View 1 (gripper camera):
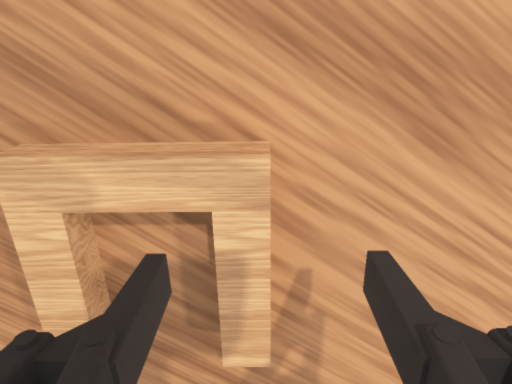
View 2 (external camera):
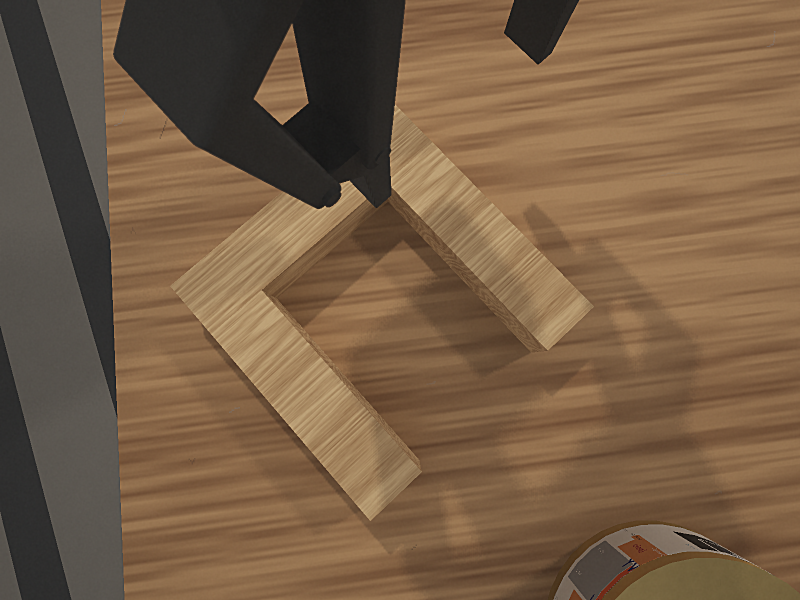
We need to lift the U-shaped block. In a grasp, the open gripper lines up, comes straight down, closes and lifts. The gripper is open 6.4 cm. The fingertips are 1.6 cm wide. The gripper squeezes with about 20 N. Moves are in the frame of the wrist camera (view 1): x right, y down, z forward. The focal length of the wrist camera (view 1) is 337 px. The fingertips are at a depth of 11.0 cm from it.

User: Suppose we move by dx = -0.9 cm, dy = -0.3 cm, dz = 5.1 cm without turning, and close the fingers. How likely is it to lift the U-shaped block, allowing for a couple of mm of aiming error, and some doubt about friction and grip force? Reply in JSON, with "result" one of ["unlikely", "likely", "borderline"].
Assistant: {"result": "likely"}
